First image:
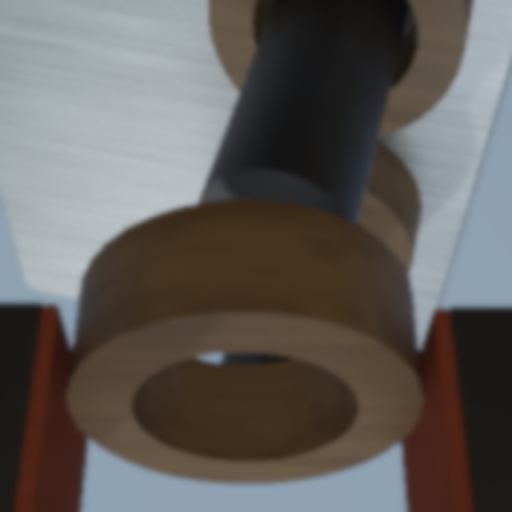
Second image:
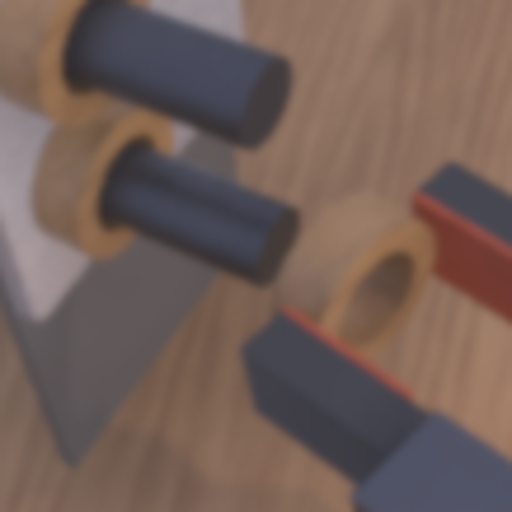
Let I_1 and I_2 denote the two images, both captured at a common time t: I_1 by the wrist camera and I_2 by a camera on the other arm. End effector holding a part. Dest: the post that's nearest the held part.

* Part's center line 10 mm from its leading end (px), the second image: [372, 296]
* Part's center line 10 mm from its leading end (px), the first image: [245, 400]
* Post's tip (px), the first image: [272, 232]
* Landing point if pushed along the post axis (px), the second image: [279, 247]

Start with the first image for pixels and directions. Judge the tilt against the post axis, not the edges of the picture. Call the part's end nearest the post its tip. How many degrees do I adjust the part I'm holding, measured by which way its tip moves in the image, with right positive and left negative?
14°

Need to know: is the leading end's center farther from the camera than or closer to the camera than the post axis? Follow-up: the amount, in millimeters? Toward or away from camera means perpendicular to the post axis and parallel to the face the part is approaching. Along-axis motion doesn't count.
Closer, 0.1 mm
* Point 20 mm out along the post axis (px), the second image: [375, 289]
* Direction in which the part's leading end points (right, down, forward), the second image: [-0.75, -0.52, 0.41]
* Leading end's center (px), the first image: [246, 309]
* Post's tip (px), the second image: [278, 247]
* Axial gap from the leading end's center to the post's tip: 10.6 mm
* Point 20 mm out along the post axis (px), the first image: [224, 388]
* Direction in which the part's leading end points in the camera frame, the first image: [0.01, -0.88, 0.48]

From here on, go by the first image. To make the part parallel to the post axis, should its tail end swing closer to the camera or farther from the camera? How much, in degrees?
Closer, 2 degrees

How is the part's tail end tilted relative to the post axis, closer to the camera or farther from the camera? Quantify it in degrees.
Farther, 2 degrees
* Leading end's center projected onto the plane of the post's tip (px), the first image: [270, 231]
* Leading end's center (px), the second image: [330, 269]
